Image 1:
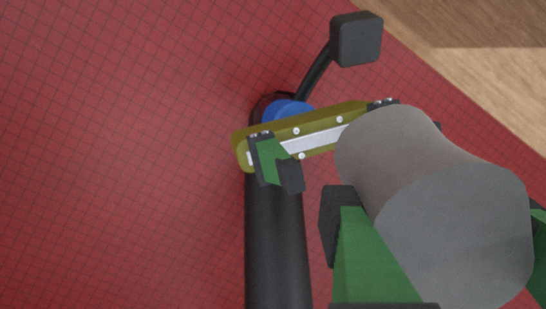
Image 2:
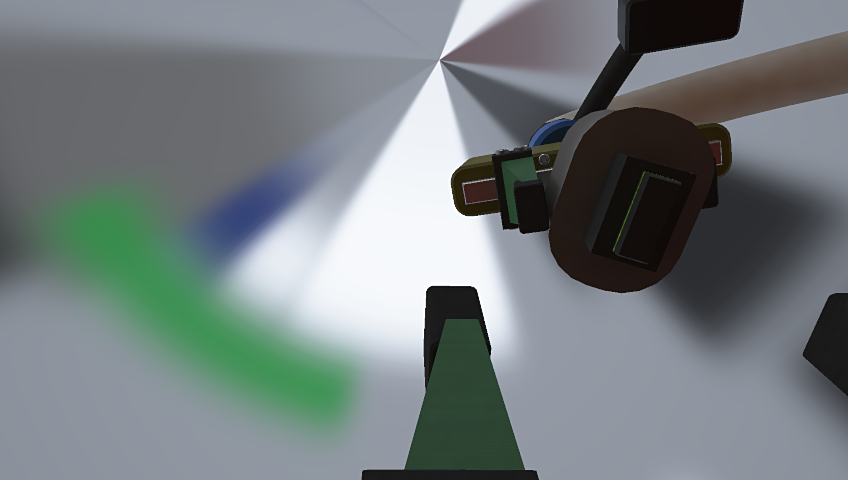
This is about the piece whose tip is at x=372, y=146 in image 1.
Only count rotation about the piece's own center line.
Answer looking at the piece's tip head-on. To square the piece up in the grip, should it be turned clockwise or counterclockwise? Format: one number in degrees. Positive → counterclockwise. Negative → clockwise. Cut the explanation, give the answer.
+26
